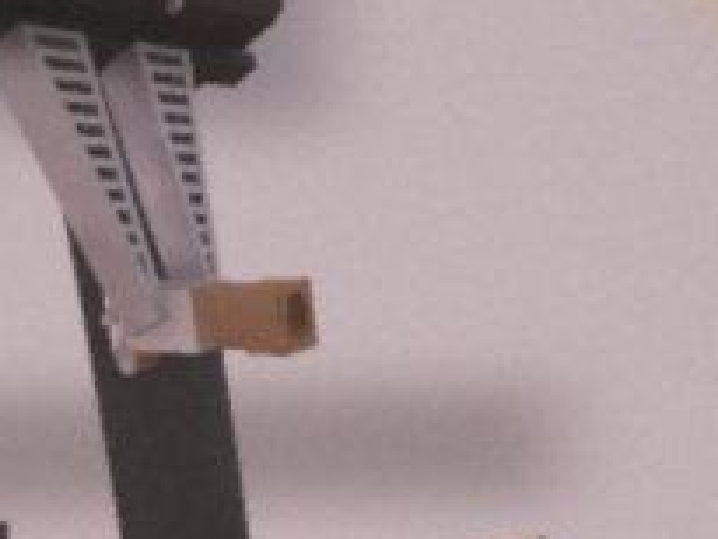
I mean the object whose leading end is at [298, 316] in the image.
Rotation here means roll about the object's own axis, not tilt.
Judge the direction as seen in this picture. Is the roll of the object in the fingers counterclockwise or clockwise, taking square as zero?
Counterclockwise
